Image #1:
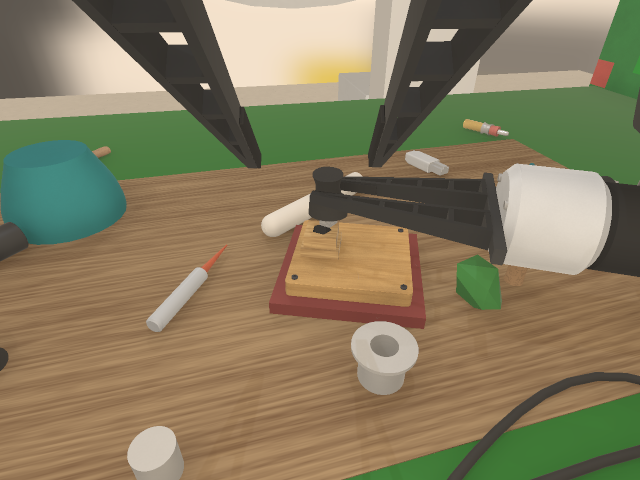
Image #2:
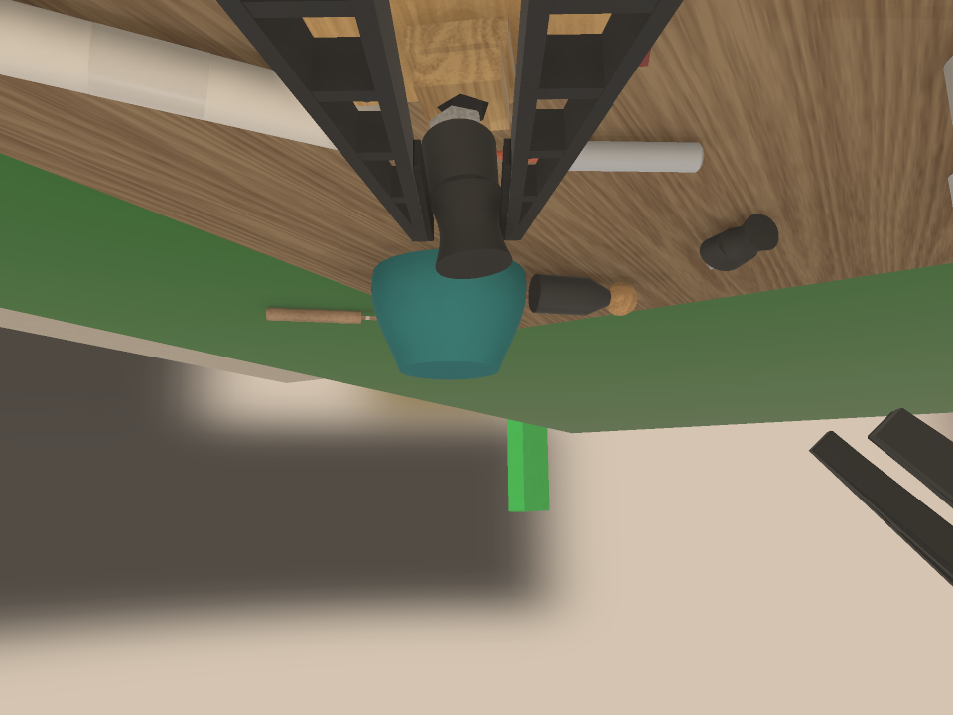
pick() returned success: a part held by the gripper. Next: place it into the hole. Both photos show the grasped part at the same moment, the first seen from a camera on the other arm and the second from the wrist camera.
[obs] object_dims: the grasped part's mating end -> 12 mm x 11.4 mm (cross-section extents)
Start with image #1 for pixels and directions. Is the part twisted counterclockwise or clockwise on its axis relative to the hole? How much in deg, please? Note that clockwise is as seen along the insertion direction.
clockwise, 1 degree
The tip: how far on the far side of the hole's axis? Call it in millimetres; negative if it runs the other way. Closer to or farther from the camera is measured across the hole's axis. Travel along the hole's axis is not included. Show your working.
Image #1: tip at (327, 222), hole at (321, 229)
Image #2: tip at (455, 119), hole at (464, 109)
Let g be the gap along the axis, d the offset away from image #1's camera, and s the offset to the right in image #1
s ≈ 4.0 mm
In image #1 it looks 4.7 mm out along the axis: 0.84 g + 0.54 d = 4.7
In image #2 it looks -2.1 mm across the axis (right is positive): -0.96 d - 0.27 s = -2.1
Solving: g = 4.9 mm, d = 1.1 mm
Answer: 1.1
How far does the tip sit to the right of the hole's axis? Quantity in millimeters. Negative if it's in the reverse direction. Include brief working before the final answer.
Tip at (327, 222), hole at (321, 229)
Gap along the axis ≈ 4.9 mm
Pushed straight in, it lands at (327, 228)
Its miss has a component of 6.0 px right
Scale that way ≈ 1.49 px/mm
Offset = 6.0 / 1.49 = 4.0 mm
Answer: 4.0
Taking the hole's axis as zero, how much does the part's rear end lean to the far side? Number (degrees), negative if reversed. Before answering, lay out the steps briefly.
Tip at (327, 222)
30 mm back along its center line: (327, 183)
If it were straight, that would be at (328, 181)
The difference has a component of 2.5 px to the near side
At about 0.72 px/mm, that's 2.5 / 0.72 = 3.5 mm
Its rear end leans asin(3.5 / 30) = 7° that way, so its tip points to the far side
Answer: -7
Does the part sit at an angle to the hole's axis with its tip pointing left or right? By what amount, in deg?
right, 1 degree
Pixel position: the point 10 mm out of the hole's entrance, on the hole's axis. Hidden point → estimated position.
(321, 216)
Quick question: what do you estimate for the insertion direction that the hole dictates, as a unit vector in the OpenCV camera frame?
[-0.01, 0.83, 0.56]
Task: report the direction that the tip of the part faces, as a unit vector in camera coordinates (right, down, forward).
[0.02, 0.76, 0.65]
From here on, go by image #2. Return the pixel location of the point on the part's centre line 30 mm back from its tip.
(470, 236)
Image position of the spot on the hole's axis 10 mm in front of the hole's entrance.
(464, 147)
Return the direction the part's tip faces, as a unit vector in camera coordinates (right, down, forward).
[-0.12, -0.97, 0.21]
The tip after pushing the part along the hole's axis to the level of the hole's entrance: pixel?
(455, 101)
